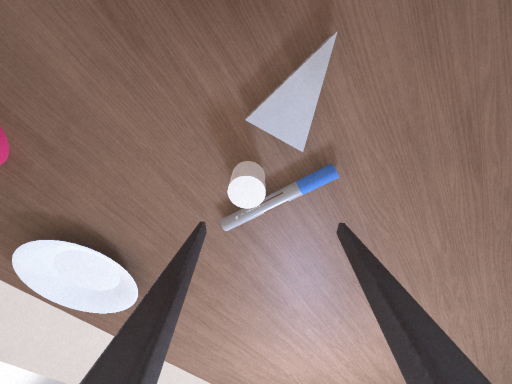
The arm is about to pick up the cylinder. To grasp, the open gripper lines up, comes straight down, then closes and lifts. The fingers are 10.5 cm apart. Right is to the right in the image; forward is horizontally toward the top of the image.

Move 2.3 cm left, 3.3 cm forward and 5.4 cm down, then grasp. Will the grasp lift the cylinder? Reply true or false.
false

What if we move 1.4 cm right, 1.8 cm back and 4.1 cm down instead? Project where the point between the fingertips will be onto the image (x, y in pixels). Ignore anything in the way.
(282, 213)

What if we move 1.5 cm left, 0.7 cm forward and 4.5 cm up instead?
(250, 268)

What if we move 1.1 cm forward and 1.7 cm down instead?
(270, 204)
